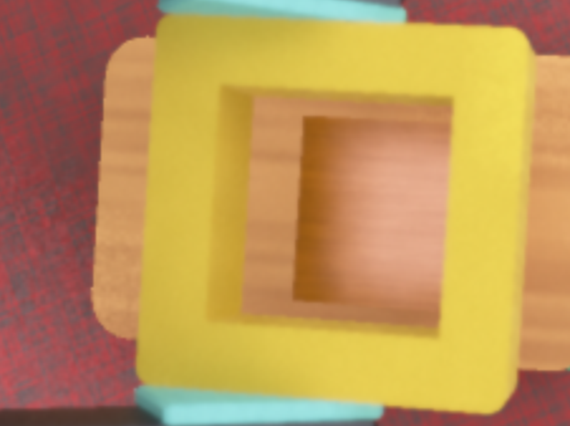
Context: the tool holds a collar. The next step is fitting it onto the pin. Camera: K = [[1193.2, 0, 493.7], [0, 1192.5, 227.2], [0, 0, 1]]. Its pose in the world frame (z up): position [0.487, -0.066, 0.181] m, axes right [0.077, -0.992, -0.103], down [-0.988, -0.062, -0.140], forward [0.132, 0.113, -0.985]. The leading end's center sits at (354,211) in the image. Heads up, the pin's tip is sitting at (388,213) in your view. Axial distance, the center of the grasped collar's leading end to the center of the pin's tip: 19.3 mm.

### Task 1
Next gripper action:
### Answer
It's lined up and straight, so push it straight on.
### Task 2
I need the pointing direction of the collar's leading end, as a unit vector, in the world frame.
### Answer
[0.14, 0.00, -0.99]
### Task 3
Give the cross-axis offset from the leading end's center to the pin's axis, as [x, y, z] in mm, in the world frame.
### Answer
[0.0, 0.0, 0.0]
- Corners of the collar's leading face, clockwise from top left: (197,30), (537,46), (515,398), (176,371)
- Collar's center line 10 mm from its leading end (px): (331,210)
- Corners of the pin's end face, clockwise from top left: (303,115), (487,125), (476,314), (291,300)
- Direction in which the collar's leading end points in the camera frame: [0.11, 0.00, 0.99]
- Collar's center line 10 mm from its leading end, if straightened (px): (331,210)
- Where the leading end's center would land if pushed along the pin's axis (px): (388,213)
